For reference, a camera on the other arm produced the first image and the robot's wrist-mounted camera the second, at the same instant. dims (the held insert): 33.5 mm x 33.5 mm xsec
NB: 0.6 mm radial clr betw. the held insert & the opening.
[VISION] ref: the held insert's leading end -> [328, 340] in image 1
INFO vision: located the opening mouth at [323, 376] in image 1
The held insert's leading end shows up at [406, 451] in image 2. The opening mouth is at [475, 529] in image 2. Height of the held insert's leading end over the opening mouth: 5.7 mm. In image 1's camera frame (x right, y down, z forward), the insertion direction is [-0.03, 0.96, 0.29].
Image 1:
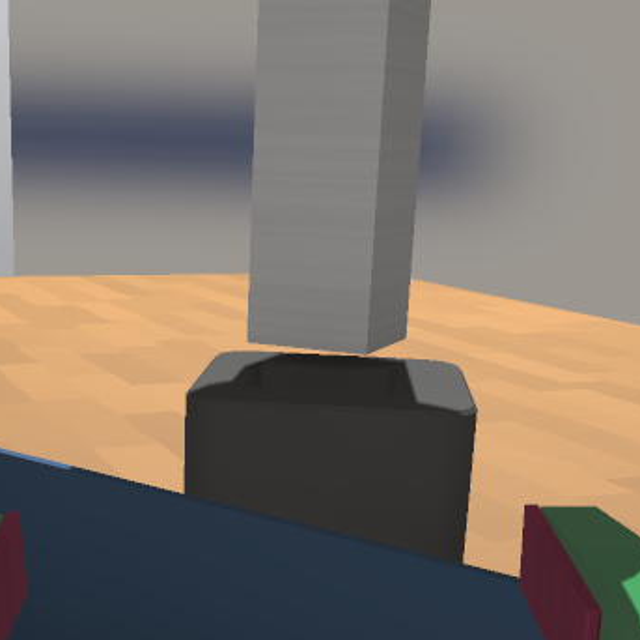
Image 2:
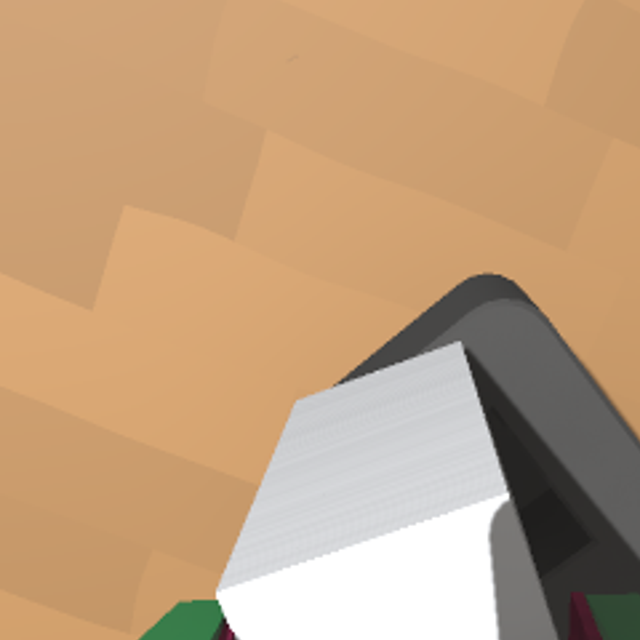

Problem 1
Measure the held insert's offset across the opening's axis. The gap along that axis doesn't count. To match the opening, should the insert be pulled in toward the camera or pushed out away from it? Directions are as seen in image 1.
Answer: Pulled in
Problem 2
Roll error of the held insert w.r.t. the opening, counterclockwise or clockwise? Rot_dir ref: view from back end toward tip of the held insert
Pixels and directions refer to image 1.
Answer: clockwise
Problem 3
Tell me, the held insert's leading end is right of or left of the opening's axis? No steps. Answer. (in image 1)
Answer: right
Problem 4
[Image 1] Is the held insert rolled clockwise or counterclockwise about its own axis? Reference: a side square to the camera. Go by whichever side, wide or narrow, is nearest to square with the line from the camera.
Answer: clockwise
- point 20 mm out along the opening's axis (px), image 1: [327, 297]
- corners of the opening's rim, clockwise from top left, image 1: [261, 361], [390, 368], [392, 393], [248, 385]
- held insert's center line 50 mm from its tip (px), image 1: [338, 148]
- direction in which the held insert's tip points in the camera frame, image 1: [-0.03, 0.96, 0.29]
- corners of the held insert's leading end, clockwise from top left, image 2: [295, 400], [460, 340], [514, 501], [356, 554]
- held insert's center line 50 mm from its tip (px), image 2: [408, 531]
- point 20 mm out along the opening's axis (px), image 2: [481, 562]
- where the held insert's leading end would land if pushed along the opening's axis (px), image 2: [406, 444]
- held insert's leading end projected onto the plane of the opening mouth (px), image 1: [327, 361]
